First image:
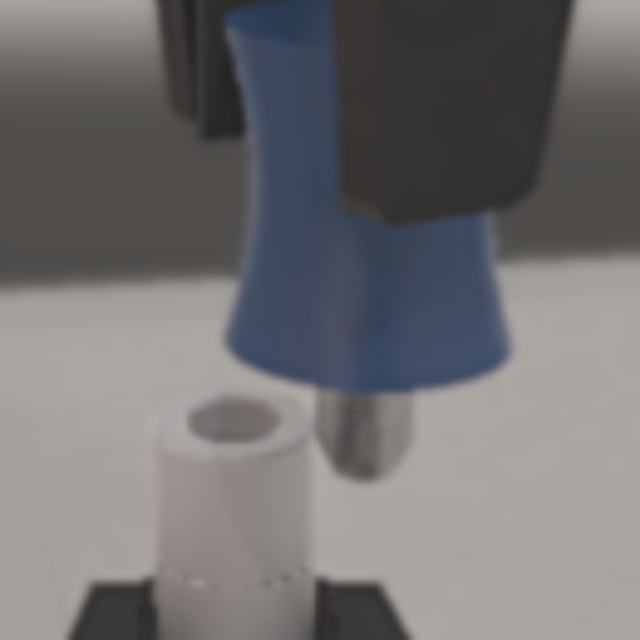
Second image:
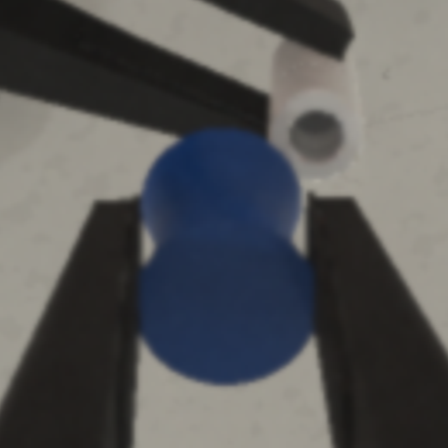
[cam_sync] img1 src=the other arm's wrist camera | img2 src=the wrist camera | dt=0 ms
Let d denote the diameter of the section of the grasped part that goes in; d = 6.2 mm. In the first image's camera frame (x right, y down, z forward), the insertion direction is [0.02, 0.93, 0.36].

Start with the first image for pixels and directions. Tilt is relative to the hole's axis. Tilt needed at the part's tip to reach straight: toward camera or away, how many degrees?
Away, 5°
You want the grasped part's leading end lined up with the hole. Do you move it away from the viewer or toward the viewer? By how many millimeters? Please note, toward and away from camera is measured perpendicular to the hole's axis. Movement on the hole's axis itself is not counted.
8.3 mm away
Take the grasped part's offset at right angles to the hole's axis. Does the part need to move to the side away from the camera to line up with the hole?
Yes
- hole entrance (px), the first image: (232, 418)
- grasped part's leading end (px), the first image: (363, 468)
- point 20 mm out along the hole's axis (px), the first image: (230, 142)
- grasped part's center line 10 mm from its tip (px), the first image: (367, 320)
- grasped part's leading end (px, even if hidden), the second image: (219, 165)
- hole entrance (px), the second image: (316, 136)
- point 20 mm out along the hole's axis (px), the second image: (320, 213)
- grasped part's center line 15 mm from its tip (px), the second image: (222, 231)
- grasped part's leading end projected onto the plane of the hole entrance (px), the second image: (220, 162)
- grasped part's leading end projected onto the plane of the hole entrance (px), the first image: (363, 482)
